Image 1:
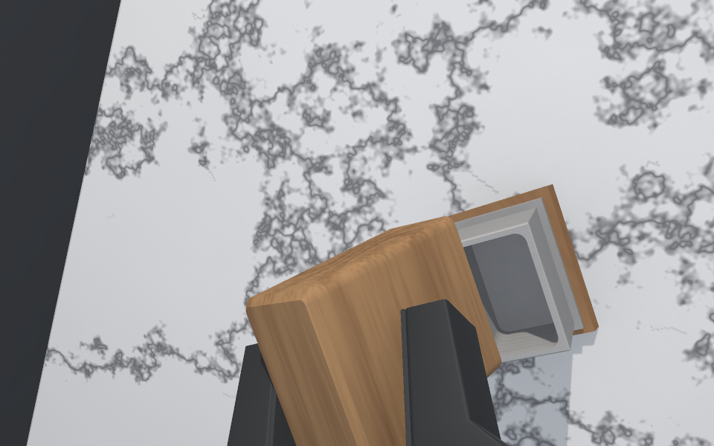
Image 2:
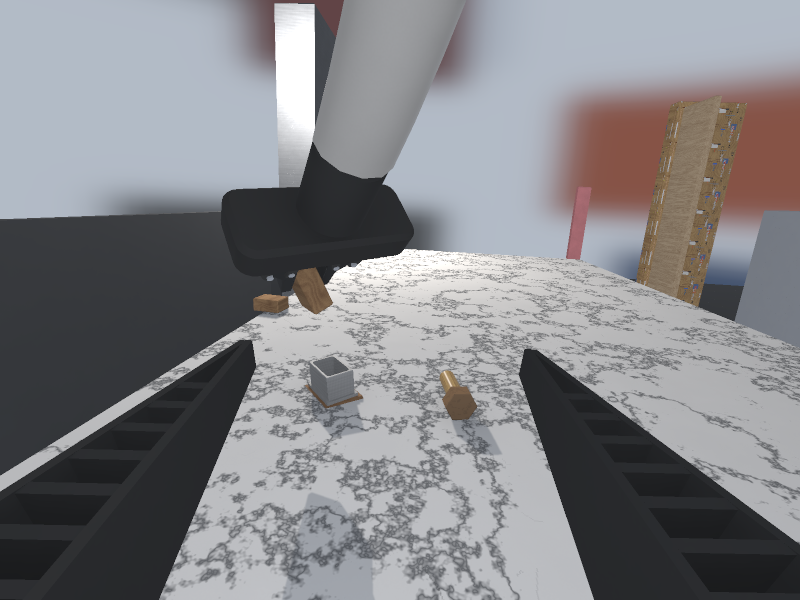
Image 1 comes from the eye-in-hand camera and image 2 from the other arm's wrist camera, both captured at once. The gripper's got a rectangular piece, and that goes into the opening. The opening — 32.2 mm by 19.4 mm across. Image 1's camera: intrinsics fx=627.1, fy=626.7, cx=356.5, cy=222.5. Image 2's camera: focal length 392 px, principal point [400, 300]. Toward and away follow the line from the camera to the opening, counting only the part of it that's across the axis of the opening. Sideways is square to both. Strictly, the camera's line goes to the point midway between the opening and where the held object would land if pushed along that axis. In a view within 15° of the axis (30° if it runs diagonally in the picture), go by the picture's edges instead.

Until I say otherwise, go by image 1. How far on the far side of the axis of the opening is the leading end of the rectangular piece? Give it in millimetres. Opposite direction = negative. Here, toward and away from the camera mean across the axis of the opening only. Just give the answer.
-12.1

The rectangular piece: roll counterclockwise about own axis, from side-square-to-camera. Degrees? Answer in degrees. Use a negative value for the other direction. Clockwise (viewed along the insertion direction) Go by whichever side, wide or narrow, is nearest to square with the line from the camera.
-21

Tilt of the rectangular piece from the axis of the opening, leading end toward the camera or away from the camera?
Toward

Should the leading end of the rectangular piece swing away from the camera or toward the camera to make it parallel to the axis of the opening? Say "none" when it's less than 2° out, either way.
Away

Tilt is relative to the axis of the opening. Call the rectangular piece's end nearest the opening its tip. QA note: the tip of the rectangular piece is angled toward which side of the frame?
Right

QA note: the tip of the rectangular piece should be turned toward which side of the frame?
Left
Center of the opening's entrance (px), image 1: [506, 297]
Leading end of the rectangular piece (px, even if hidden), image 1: [444, 294]
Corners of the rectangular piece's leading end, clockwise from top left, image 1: [393, 233], [452, 219], [500, 359], [437, 361]
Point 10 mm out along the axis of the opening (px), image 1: [500, 310]
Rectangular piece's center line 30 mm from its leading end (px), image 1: [340, 364]
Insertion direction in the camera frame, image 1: [0.37, -0.21, 0.91]
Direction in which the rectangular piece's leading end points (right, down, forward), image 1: [0.66, -0.30, 0.69]
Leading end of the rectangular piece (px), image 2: [317, 305]
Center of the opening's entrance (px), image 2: [330, 365]
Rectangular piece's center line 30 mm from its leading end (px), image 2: [301, 273]
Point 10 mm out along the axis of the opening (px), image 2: [329, 354]
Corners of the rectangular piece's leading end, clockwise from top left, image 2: [303, 306], [318, 296], [332, 304], [316, 314]
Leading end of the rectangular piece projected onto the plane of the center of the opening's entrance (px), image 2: [322, 358]
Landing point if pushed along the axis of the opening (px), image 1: [487, 236]

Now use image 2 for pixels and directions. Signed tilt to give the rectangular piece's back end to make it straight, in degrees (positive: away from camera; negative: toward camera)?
+8°

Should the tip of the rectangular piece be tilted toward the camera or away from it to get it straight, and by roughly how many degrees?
Toward the camera, 8°
